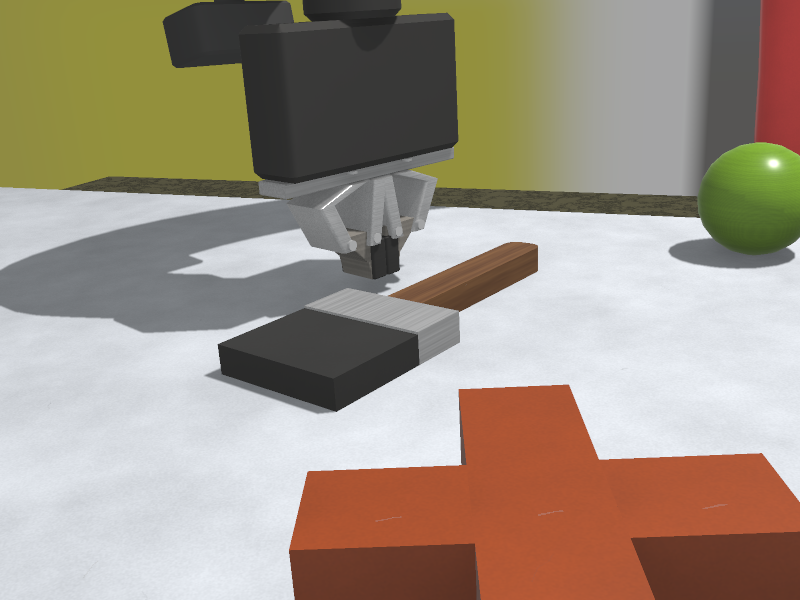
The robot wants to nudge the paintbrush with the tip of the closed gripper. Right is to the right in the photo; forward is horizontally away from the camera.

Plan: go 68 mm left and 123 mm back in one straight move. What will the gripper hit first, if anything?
The paintbrush
